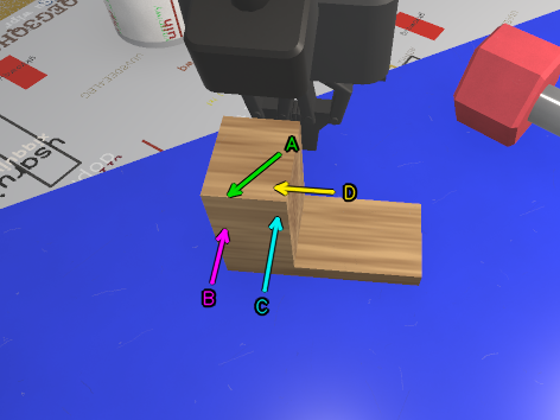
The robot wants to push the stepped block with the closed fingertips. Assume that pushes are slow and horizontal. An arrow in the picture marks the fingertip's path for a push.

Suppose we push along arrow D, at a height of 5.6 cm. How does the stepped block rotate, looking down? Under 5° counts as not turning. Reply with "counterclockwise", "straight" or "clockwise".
clockwise
